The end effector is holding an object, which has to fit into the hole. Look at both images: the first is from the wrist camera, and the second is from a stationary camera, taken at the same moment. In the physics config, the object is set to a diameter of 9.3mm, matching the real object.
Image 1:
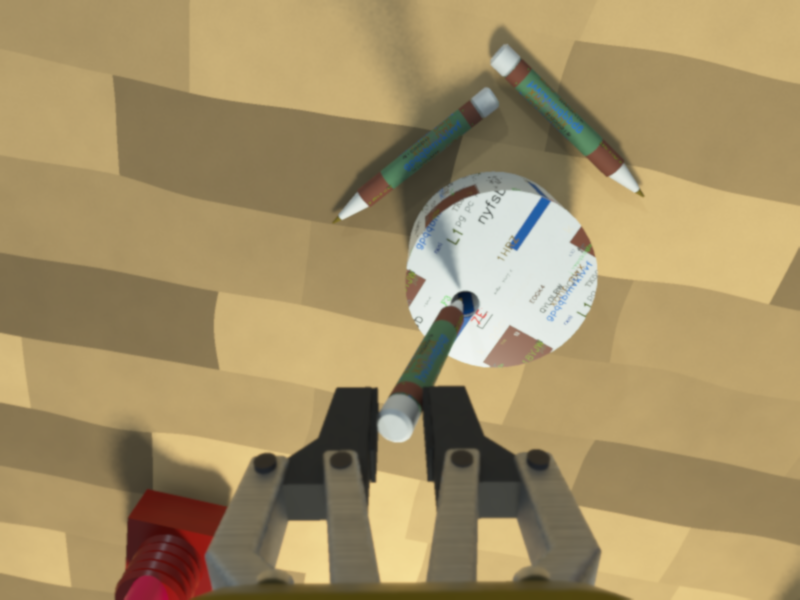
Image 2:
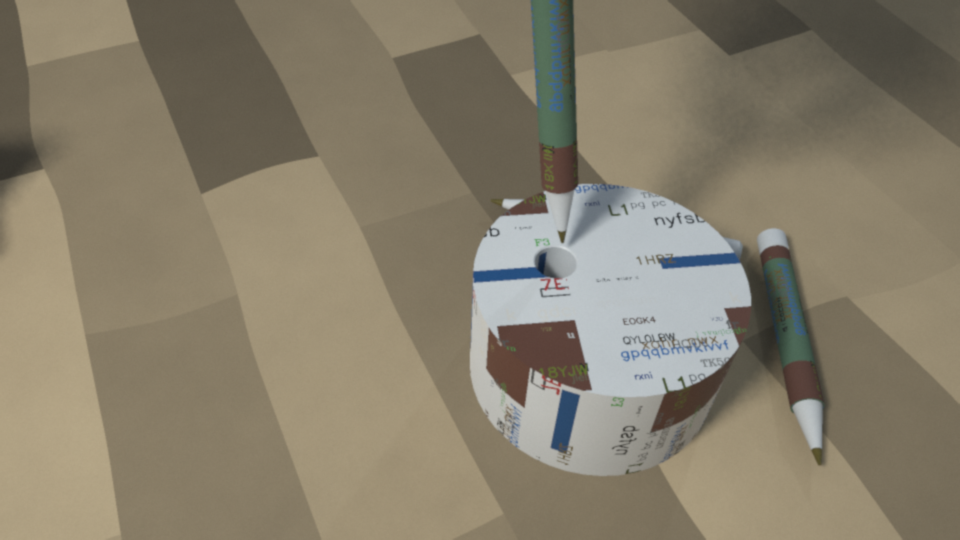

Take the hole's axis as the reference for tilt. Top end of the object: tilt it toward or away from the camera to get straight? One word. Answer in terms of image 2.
toward
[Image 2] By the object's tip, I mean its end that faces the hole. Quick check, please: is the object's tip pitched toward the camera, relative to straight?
Yes
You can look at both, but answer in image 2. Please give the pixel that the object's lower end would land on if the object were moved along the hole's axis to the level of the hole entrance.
[561, 251]
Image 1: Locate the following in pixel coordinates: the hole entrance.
[465, 304]
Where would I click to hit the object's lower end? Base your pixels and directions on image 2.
[562, 242]
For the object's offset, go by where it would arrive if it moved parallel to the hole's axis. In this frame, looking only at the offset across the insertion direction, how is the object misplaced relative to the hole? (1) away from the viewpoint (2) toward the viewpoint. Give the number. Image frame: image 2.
1
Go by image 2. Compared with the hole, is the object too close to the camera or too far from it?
Too far
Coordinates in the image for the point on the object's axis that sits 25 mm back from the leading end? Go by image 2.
[558, 160]
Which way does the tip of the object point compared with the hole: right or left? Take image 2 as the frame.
Right
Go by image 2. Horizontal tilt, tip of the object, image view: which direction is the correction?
Left
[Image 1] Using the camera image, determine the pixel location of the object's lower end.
[460, 299]
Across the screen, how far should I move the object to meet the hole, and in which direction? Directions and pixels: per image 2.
1.0 mm to the left
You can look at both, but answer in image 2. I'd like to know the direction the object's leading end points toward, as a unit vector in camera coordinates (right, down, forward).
[0.10, 0.79, 0.61]
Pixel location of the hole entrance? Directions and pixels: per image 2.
[555, 261]
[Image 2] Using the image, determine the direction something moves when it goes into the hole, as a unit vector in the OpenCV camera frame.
[-0.03, 0.65, 0.76]
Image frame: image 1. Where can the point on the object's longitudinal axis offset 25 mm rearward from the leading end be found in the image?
[446, 325]
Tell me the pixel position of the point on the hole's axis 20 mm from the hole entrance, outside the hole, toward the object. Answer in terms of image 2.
[563, 208]
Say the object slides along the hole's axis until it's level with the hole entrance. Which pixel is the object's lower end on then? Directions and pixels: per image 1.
[460, 295]
